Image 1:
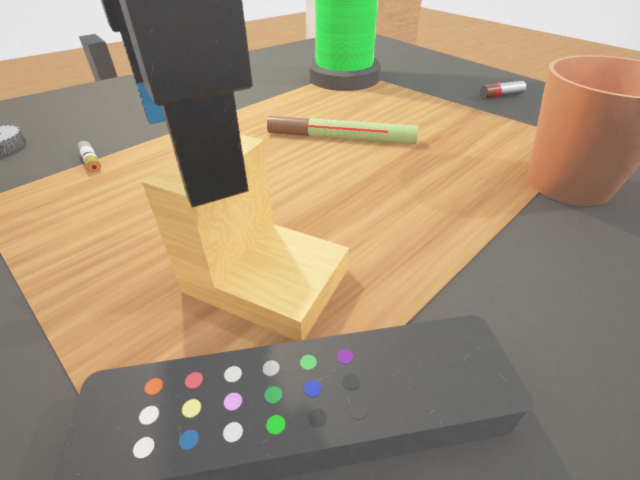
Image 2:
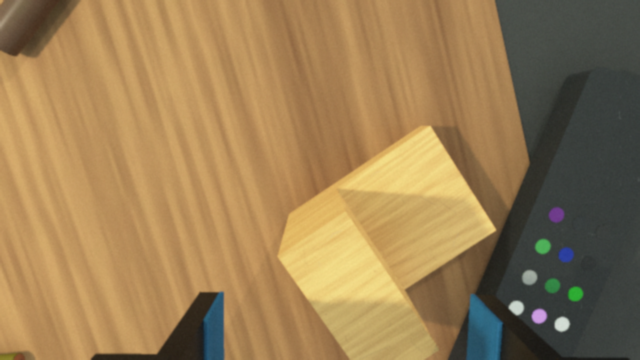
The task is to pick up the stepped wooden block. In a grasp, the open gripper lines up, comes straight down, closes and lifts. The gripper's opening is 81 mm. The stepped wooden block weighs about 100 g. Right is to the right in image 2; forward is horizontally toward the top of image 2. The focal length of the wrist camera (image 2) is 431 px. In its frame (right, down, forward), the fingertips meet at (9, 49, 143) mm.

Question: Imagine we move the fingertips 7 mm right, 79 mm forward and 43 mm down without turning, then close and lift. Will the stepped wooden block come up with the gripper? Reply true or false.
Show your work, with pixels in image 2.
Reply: Open fingertips: (257, 94) and (454, 98)
Their height above the table: 35 mm
Way in: clear.
Between the pads: nothing. They close 18 mm short of it.
Answer: false
